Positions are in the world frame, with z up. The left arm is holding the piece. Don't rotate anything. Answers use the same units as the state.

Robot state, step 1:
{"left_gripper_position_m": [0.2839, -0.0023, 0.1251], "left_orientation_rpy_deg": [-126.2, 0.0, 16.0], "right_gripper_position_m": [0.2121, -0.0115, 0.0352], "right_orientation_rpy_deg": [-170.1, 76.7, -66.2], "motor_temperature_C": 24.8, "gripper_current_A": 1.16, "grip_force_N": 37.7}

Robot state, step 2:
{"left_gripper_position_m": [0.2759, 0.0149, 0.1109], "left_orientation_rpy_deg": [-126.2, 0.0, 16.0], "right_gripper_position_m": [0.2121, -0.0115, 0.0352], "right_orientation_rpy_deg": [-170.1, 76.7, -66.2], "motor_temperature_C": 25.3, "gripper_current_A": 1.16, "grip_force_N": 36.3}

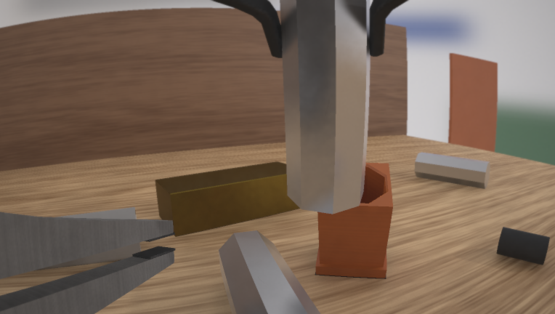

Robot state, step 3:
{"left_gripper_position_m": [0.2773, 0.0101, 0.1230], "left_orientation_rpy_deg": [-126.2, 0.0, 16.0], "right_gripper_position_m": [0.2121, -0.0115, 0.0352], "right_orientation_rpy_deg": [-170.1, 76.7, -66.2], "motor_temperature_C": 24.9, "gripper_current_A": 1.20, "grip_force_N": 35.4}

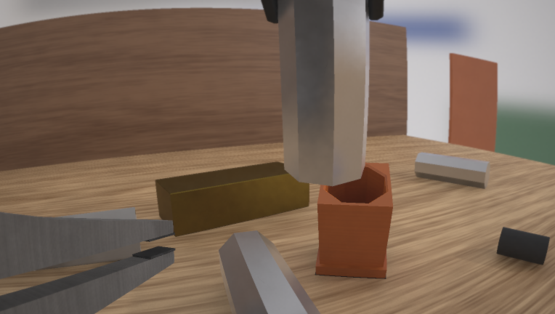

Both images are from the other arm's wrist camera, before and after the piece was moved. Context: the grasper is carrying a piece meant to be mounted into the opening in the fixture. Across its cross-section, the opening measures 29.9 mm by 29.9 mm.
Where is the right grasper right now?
[0.2121, -0.0115, 0.0352]
